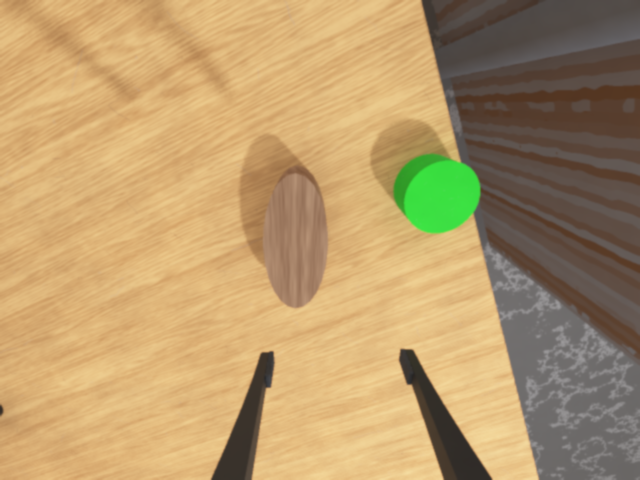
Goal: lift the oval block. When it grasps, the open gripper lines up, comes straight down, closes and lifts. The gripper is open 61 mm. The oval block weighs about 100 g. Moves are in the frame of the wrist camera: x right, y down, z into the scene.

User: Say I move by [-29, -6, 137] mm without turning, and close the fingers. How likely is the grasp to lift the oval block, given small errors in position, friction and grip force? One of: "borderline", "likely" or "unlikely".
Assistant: borderline

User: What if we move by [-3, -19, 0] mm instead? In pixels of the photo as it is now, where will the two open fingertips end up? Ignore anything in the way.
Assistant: [268, 317] and [393, 315]

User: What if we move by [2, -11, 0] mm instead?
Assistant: [278, 334] and [403, 331]

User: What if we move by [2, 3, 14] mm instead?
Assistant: [282, 352] and [395, 349]

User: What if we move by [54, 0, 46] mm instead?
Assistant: [368, 328] and [462, 326]
